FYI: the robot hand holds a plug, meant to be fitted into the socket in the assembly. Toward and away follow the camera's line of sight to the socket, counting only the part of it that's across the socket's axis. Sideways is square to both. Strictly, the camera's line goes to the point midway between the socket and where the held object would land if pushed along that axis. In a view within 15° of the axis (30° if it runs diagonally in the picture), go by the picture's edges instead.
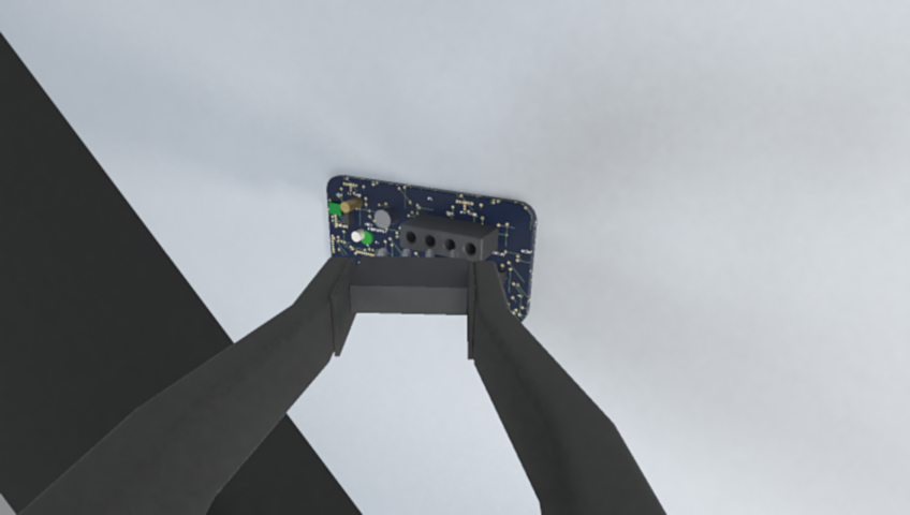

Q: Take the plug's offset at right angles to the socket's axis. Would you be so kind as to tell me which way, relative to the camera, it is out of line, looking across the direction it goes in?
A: Away from the camera

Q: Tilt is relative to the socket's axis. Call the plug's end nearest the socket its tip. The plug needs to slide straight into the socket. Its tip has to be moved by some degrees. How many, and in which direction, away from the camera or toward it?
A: 20 degrees, toward the camera.

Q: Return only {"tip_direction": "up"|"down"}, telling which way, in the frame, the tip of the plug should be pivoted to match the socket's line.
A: {"tip_direction": "down"}

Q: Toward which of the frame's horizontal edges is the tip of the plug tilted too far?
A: Toward the top edge

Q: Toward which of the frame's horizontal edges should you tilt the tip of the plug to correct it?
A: Toward the bottom edge
